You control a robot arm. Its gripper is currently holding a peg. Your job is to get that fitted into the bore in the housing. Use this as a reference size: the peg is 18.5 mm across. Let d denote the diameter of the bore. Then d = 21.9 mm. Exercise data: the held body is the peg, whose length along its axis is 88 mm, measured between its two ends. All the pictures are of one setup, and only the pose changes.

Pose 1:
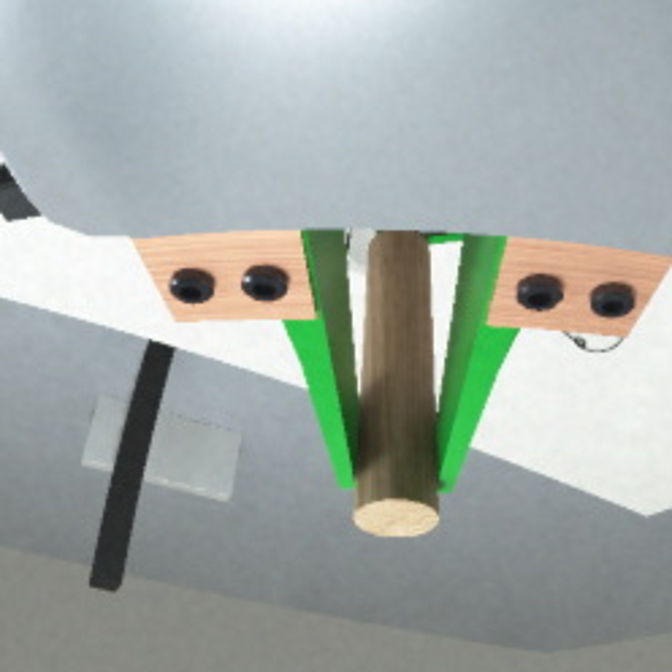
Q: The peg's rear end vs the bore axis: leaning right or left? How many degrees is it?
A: 0 degrees

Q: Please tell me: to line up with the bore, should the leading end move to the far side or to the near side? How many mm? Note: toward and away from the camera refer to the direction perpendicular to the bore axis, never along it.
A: 0 mm

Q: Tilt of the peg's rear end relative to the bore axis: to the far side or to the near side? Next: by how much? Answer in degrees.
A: 4 degrees to the near side

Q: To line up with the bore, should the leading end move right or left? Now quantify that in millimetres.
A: 5 mm left

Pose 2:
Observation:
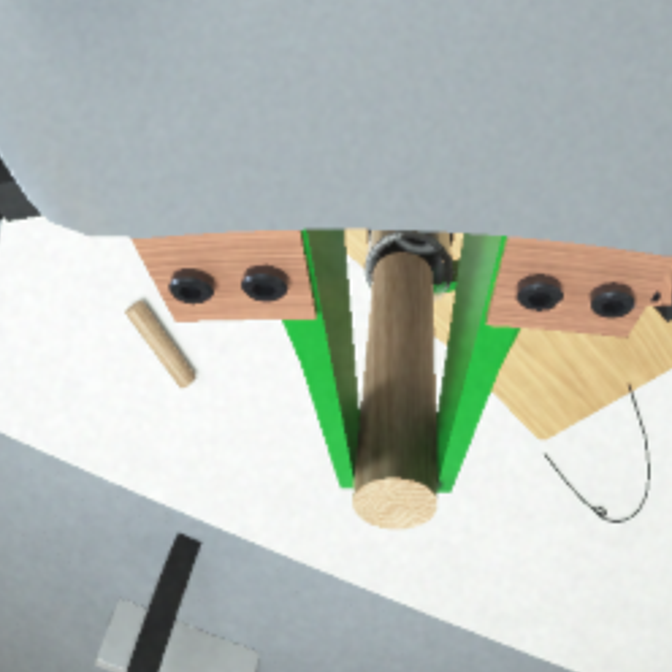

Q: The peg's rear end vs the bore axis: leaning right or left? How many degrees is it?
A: 1 degree right

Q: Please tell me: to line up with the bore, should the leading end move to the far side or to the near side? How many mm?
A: 0 mm

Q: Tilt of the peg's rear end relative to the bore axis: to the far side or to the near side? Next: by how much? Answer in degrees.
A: 8 degrees to the far side

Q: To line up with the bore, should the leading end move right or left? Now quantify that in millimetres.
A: 2 mm right

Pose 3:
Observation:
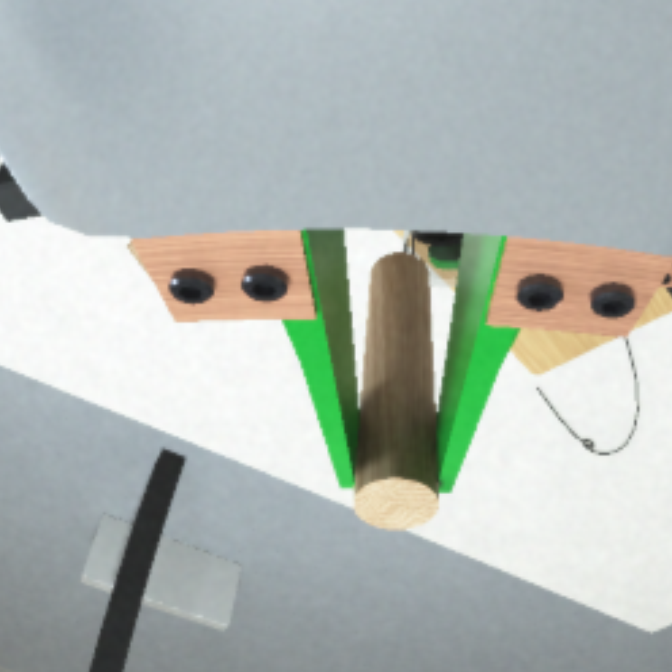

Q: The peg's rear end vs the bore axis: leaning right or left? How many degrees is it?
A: 1 degree right

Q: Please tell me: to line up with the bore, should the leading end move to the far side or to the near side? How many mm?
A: 3 mm to the far side

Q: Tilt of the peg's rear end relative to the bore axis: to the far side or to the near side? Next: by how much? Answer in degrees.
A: 0 degrees

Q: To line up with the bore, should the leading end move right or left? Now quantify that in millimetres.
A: 14 mm right

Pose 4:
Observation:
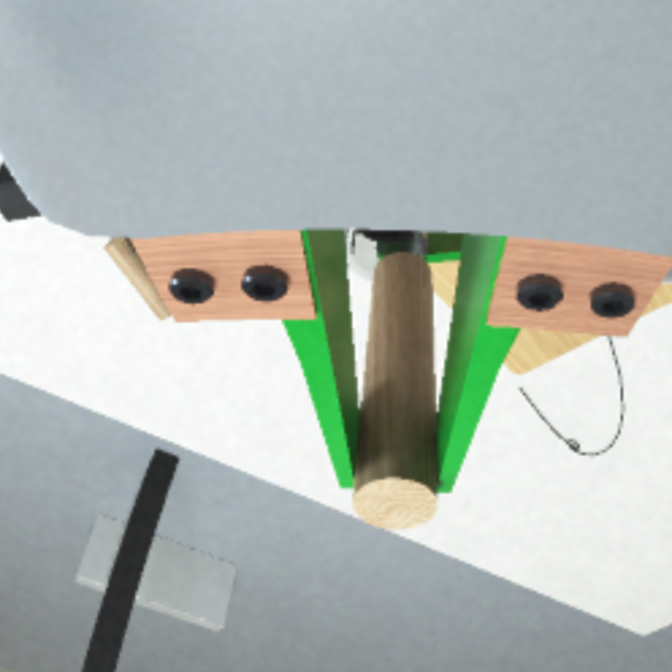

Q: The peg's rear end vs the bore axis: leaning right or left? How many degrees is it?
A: 0 degrees

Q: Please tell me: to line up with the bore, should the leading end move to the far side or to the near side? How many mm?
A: 2 mm to the near side

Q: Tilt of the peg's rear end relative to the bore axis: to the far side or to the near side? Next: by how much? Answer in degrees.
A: 0 degrees

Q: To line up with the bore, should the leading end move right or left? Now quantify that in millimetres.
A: 6 mm left

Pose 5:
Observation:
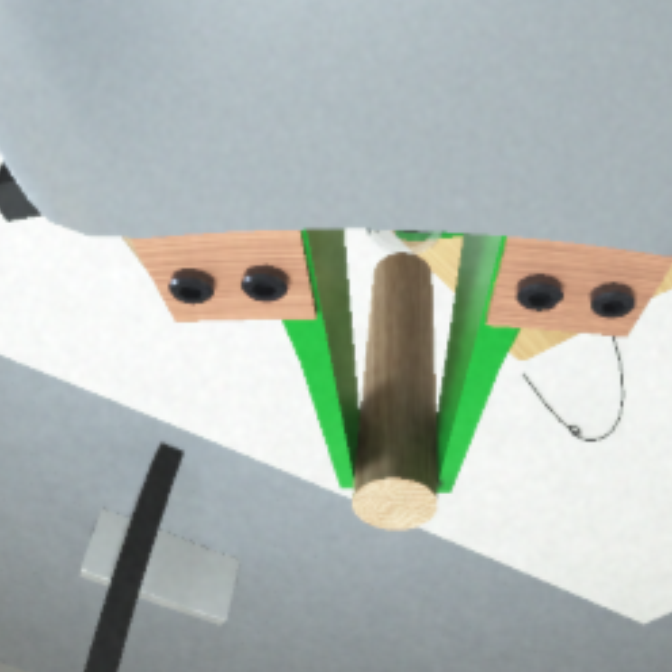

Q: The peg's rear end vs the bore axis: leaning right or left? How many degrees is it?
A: 0 degrees

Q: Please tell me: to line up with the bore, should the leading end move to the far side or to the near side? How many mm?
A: 0 mm

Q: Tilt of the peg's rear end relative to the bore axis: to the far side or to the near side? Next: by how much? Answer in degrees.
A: 0 degrees

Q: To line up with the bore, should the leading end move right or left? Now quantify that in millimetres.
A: 0 mm

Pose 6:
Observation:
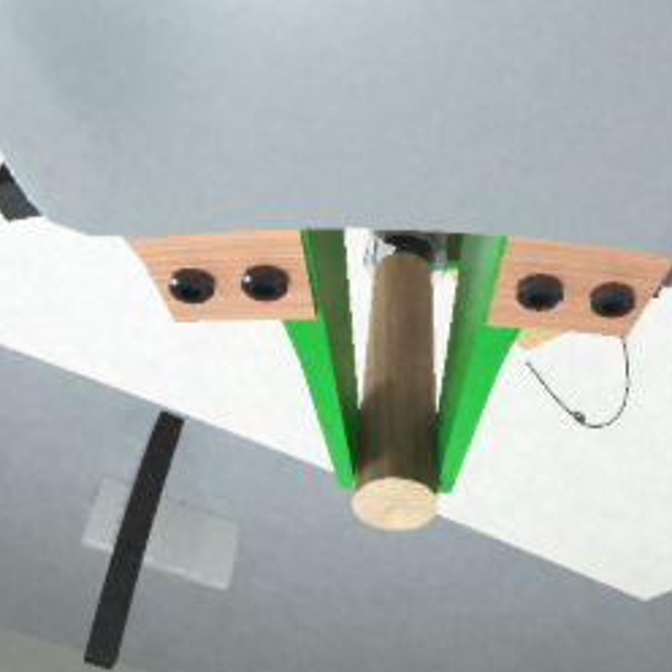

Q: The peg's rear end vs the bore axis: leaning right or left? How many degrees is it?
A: 0 degrees

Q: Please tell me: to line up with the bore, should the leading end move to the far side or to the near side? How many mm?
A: 6 mm to the far side

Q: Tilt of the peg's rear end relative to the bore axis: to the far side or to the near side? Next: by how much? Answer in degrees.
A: 4 degrees to the near side

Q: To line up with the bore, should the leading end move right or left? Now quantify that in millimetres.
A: 1 mm right

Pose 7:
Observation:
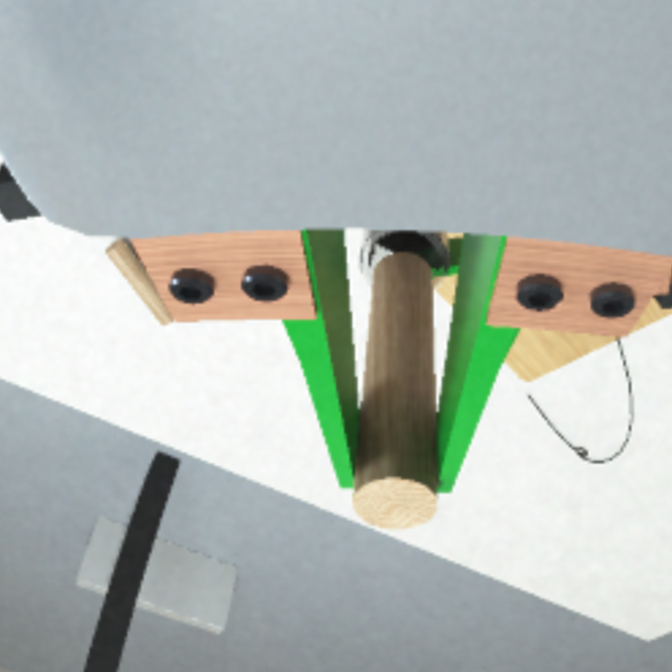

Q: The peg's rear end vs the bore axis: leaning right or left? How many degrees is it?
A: 0 degrees

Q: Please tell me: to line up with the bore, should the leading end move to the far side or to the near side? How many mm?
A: 5 mm to the near side

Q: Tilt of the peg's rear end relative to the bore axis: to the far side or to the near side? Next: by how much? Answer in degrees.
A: 0 degrees

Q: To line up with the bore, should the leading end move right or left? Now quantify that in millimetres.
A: 0 mm

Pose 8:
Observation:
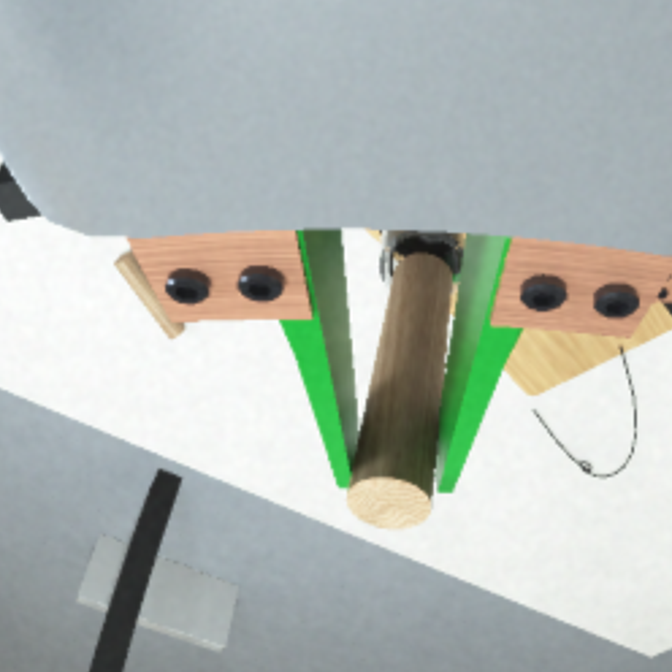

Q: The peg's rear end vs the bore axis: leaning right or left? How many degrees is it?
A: 5 degrees left

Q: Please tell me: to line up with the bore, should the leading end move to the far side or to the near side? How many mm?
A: 2 mm to the near side

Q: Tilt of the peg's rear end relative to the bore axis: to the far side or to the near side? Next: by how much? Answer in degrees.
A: 2 degrees to the far side

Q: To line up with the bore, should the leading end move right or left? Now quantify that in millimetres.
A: 0 mm
